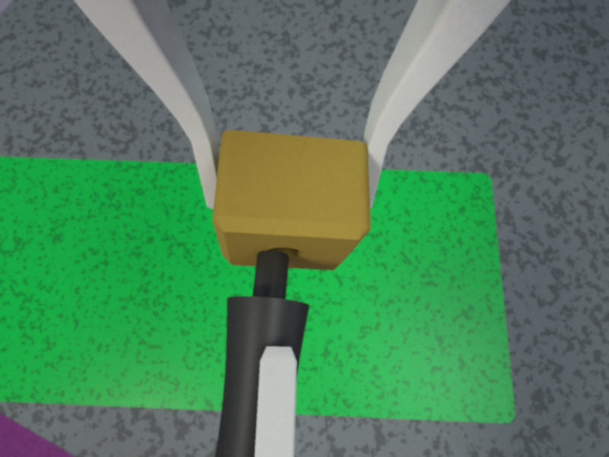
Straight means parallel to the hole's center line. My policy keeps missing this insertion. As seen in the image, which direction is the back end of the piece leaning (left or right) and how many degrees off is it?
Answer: Left, 3 degrees
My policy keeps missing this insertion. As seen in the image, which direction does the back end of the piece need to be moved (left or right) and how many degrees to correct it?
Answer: Right, 3 degrees
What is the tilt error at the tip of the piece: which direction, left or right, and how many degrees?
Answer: Right, 3°
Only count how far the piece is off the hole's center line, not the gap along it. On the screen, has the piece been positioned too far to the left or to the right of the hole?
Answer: It has been positioned too far to the left.
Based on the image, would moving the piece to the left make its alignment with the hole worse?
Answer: Yes
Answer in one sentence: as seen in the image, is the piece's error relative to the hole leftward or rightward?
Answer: Its error is leftward.
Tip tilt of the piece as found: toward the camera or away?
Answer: As found, the tip is tilted 2° toward the camera.
